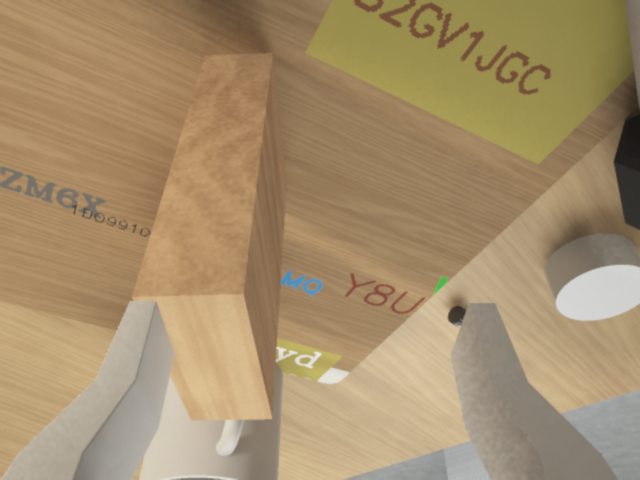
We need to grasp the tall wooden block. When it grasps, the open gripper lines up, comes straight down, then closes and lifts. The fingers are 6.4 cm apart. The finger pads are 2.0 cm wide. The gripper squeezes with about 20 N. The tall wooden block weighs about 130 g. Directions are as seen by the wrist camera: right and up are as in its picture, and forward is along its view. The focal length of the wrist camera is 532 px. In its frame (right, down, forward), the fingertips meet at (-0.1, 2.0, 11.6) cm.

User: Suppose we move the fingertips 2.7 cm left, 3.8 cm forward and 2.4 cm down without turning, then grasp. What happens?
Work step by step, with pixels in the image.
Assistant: Open fingertips: (110, 389) and (332, 390)
Their height above the table: 12.3 cm
Way in: clear.
Between the pads: nothing. They close 0.4 cm short of it.
Answer: The fingers miss it, and close on air.

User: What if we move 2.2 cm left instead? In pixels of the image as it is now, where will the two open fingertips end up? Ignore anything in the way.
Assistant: (64, 329) and (358, 330)

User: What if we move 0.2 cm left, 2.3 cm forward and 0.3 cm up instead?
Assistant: (185, 304) and (430, 306)

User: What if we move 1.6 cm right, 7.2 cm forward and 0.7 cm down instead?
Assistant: (271, 316) and (452, 317)
